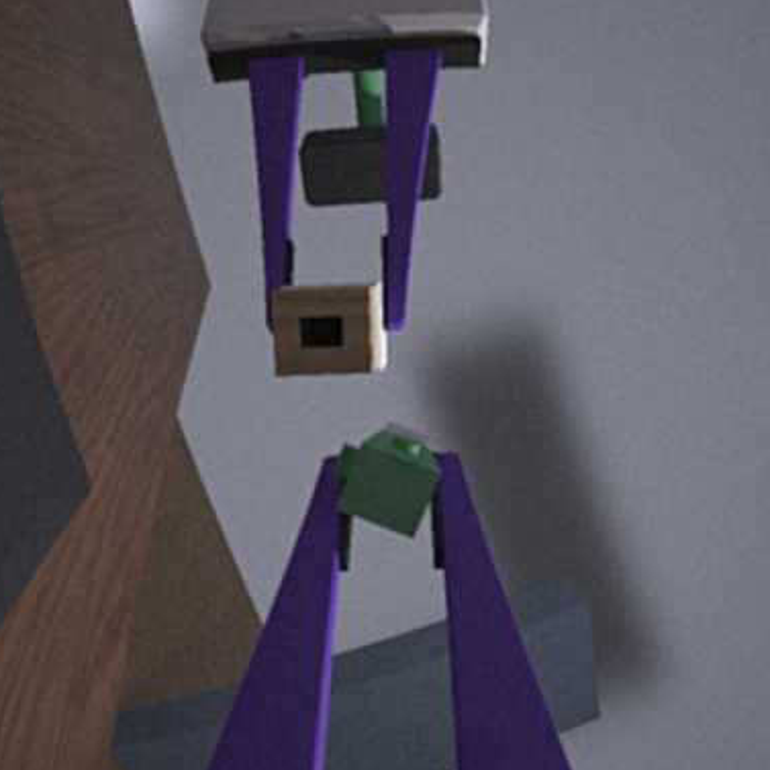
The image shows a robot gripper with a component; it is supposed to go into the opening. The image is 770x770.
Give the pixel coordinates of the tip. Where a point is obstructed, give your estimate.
(402, 441)
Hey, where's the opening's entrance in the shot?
(321, 331)
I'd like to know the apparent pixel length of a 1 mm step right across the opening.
4.0
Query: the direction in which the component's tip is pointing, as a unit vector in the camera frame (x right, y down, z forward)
[0.07, -0.16, 0.99]
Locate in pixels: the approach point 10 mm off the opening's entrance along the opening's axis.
(315, 333)
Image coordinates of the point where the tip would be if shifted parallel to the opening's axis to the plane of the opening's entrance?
(403, 436)
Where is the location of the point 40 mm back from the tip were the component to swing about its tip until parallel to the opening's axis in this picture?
(399, 483)
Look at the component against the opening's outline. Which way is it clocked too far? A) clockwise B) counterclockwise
A
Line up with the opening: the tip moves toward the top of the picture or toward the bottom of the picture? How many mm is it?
Up, 26.3 mm
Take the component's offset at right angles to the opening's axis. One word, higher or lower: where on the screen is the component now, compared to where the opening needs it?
lower
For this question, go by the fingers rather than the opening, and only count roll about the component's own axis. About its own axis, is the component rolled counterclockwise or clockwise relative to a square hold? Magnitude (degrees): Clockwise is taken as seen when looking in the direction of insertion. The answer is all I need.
Clockwise, 23.0°
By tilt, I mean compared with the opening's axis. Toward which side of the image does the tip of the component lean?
Right
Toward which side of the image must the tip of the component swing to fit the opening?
Left
